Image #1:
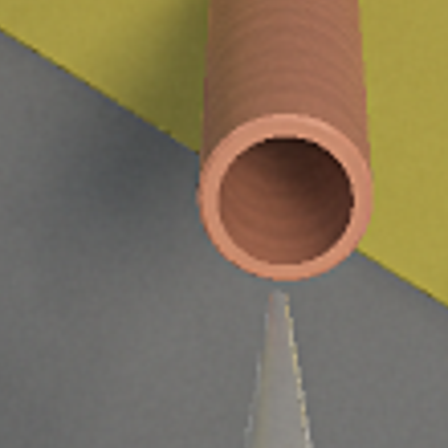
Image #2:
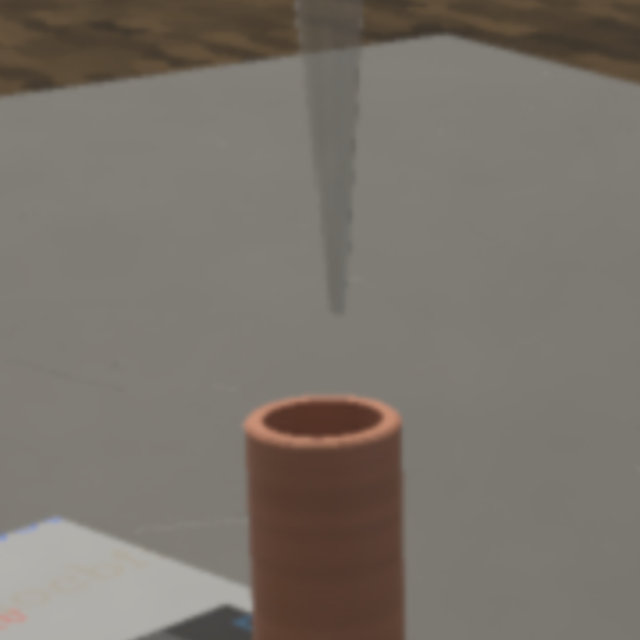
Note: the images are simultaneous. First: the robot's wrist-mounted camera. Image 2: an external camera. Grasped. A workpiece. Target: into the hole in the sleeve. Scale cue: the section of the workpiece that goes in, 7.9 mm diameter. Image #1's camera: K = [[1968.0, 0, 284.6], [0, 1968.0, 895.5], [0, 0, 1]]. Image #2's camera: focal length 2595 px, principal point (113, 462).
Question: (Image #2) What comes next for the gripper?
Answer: Shift the workpiece 1.8 mm left and 2.4 mm away from the camera. Then slide it straight in.
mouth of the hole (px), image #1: (285, 202)
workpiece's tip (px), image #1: (277, 299)
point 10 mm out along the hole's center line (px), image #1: (286, 259)
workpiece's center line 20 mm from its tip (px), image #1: (277, 433)
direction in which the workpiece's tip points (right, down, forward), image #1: [0.00, -0.72, 0.70]
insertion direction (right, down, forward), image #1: [0.00, -0.72, 0.70]
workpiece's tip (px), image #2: (337, 311)
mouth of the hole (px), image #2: (322, 418)
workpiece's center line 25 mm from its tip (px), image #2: (330, 46)
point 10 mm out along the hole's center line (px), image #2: (319, 318)
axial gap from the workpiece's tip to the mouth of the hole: 11.3 mm
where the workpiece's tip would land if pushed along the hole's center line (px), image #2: (341, 426)
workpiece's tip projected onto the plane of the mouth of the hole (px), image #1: (277, 234)
